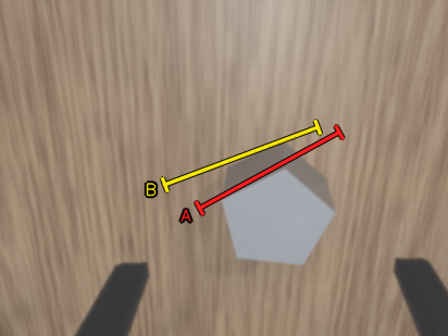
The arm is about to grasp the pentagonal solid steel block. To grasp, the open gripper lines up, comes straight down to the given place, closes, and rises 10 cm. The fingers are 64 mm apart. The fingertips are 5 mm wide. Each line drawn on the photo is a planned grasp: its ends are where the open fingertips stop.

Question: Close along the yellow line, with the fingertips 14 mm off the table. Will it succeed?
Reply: No.
